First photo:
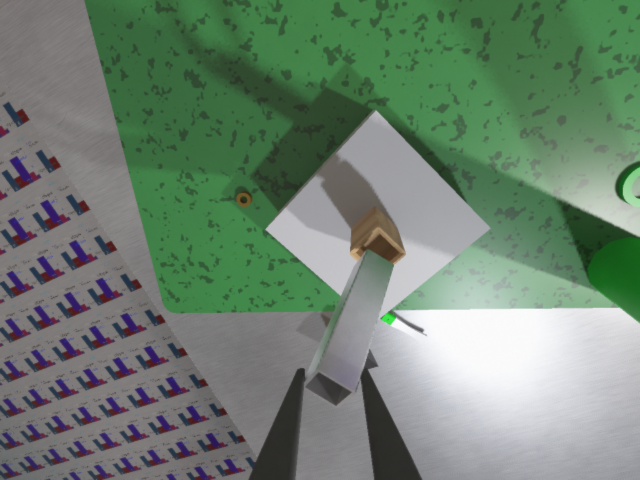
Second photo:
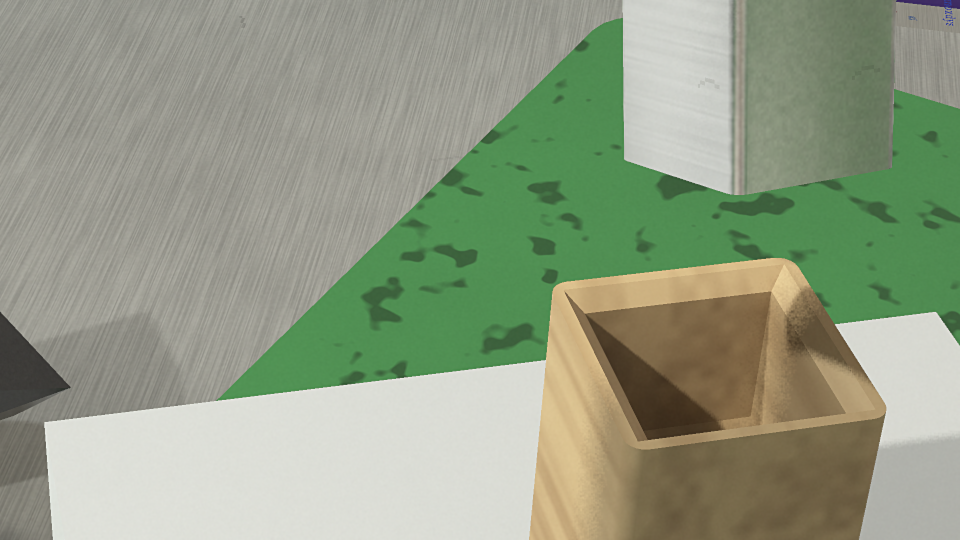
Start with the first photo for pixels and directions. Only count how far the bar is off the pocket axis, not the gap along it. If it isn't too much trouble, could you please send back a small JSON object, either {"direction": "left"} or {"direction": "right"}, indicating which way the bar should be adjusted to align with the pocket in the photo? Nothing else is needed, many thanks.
{"direction": "right"}

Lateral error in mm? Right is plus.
-3.9 mm

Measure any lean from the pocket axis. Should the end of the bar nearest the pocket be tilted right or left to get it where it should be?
left

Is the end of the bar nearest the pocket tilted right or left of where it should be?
right

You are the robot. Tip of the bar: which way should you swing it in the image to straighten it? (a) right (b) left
b

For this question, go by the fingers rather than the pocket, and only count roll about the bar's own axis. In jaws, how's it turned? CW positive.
+26°

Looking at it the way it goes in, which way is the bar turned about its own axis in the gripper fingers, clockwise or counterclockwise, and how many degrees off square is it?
26° clockwise

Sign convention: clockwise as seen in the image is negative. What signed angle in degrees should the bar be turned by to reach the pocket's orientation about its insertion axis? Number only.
-15

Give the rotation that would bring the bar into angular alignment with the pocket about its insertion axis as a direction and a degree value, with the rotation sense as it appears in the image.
clockwise 15 deg

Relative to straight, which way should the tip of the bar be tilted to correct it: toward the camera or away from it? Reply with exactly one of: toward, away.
away

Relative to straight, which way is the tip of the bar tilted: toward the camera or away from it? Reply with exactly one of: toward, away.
toward

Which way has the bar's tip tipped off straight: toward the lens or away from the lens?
Toward the lens, by 13°.
